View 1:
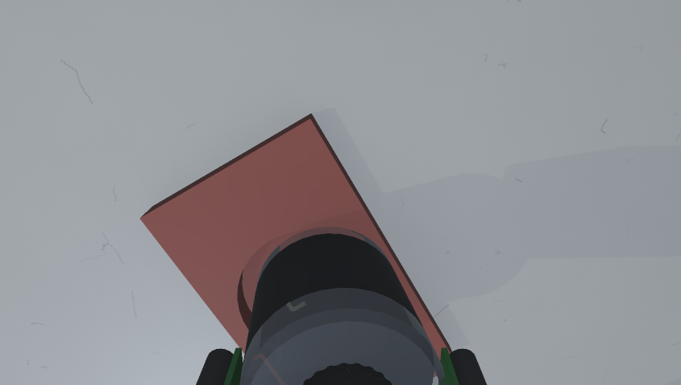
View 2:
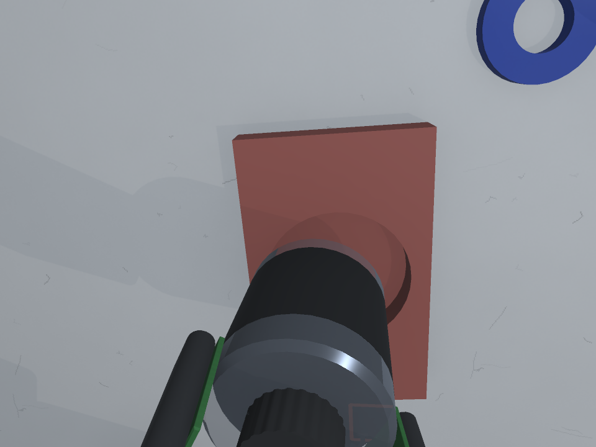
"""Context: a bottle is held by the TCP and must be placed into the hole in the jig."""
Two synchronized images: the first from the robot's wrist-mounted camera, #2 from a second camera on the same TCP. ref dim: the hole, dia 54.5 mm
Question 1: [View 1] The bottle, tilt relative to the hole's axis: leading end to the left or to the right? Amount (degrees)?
3.8 degrees left
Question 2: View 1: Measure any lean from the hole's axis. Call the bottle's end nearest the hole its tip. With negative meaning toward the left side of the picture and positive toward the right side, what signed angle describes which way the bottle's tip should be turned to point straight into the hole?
+3.8°
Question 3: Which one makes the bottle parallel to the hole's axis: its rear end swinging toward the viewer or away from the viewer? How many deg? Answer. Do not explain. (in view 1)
3.8 degrees away
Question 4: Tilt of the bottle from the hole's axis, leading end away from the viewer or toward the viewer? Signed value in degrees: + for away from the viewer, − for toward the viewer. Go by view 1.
3.8
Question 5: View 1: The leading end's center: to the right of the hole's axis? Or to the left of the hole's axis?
Right
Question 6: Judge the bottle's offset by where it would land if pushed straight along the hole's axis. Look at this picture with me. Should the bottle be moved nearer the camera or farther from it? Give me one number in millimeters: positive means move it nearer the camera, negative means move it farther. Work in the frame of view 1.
-6.8 mm
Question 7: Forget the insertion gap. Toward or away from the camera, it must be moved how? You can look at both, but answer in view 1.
Away from the camera
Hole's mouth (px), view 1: [312, 298]
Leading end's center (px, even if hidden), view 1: [326, 290]
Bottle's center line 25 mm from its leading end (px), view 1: [332, 328]
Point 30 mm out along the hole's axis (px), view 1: [309, 350]
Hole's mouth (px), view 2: [337, 281]
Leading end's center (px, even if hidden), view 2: [317, 296]
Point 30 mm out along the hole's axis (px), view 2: [342, 326]
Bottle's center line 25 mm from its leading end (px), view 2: [309, 339]
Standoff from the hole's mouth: 5.8 mm
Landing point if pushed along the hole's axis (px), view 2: [317, 289]
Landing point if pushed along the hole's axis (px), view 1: [326, 282]
